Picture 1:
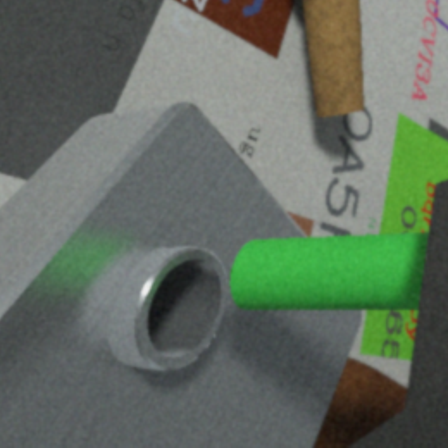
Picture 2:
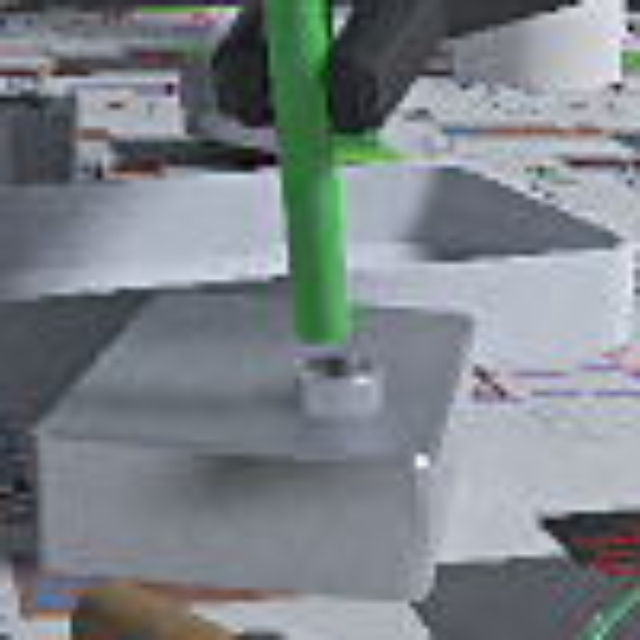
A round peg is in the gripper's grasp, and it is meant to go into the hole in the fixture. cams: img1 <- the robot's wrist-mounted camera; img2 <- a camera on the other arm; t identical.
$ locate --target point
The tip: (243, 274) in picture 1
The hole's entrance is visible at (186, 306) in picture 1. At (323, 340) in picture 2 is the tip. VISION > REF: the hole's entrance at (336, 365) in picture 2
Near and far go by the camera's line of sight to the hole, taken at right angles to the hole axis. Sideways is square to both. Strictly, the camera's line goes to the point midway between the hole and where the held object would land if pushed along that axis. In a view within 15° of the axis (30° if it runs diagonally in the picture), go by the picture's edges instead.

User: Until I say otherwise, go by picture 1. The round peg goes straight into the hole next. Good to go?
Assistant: No. Tilt the round peg's back end 2° toward the bottom of the picture and 8° to the near side, pivoting on its tip. Shift the round peg 4.0 mm toward the bottom of the picture and 3.7 mm to the near side. Then push it straight in.
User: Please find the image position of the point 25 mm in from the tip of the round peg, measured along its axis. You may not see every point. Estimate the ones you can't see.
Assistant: (404, 270)
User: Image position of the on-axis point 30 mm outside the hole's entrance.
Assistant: (362, 317)
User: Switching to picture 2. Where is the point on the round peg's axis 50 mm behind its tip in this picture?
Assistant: (294, 11)
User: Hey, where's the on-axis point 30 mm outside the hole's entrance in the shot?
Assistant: (342, 174)
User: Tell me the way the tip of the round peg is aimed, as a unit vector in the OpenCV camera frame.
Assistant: [0.06, 0.92, 0.39]
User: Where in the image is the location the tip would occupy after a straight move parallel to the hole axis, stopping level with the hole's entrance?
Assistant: (322, 374)
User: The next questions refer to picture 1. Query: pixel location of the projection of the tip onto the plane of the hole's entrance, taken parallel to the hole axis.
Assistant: (216, 273)
